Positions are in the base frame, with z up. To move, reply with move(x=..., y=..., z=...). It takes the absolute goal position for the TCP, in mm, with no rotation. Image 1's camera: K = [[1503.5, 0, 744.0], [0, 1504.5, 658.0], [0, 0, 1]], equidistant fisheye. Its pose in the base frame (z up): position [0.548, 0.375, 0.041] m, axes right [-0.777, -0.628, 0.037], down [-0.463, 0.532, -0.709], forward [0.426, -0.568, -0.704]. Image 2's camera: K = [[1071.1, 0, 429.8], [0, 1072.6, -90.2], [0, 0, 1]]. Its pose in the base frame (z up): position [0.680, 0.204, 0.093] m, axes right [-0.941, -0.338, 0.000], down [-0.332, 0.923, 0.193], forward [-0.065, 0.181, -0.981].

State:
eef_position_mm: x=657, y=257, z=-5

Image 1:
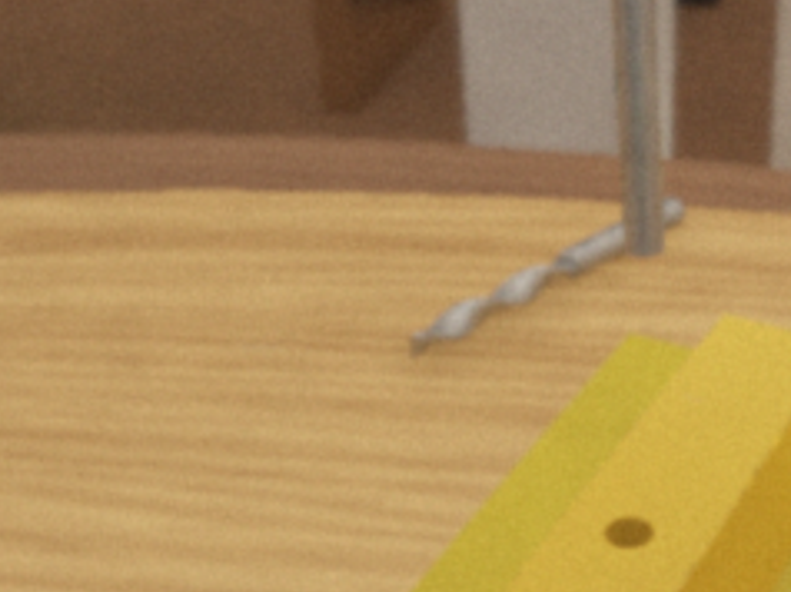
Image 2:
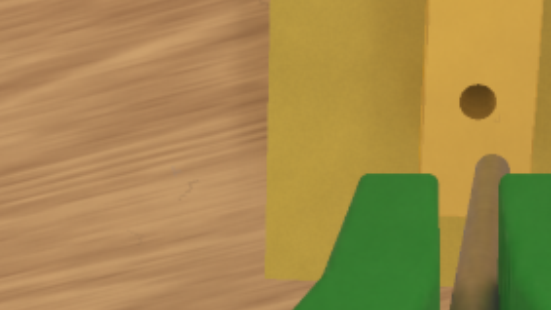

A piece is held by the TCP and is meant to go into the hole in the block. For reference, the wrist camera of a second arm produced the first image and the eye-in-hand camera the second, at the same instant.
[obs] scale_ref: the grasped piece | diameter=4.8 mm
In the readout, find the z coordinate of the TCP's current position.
-5 mm
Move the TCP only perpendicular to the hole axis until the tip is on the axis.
move(x=656, y=262, z=-5)
